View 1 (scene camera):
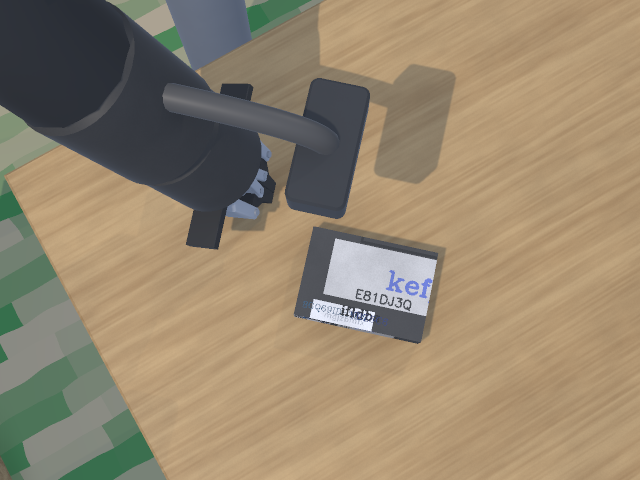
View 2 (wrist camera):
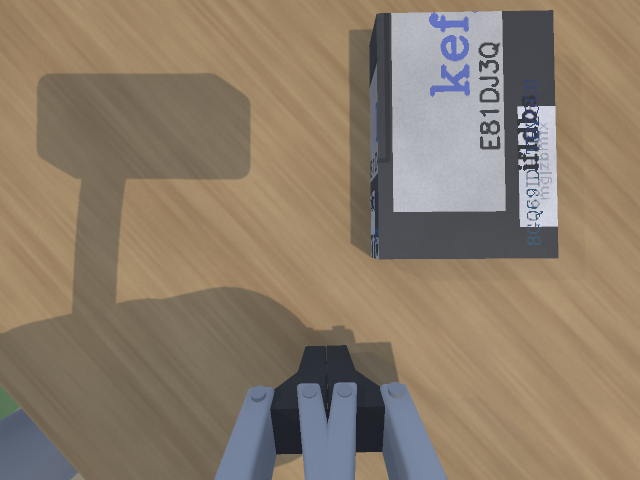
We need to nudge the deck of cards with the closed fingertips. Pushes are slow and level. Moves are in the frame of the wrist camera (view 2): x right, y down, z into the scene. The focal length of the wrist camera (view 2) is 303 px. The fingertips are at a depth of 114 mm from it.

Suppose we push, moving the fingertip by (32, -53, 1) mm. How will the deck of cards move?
It slides along with almost no turn.
